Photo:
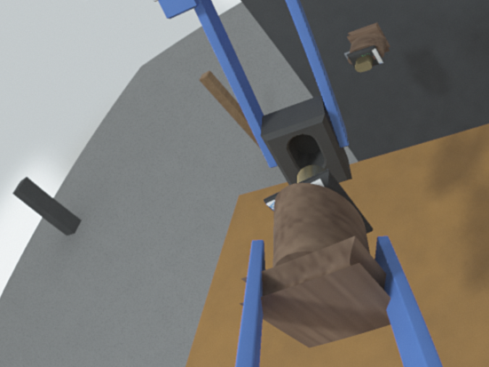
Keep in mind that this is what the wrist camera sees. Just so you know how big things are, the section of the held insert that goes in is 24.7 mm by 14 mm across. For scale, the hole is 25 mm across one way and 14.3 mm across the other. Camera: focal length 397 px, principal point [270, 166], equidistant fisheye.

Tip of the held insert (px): [318, 182]
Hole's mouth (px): [306, 154]
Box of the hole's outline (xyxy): [288, 135, 324, 172]
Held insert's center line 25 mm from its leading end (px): [322, 224]
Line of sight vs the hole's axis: 40°
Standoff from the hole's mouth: 0.0193 m
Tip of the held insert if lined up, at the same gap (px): [309, 181]
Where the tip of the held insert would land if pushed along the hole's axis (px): [315, 155]
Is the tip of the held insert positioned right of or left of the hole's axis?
Right
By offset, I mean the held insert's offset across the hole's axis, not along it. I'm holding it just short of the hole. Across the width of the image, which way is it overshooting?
To the right.
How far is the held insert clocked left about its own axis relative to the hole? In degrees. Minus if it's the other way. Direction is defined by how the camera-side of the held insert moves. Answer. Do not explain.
+10
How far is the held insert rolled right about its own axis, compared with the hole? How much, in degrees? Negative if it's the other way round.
-10
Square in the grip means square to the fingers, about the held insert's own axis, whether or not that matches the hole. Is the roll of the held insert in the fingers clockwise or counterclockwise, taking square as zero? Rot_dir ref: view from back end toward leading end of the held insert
Counterclockwise
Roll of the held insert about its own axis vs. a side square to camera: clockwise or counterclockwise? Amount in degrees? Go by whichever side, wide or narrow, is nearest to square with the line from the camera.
25° counterclockwise
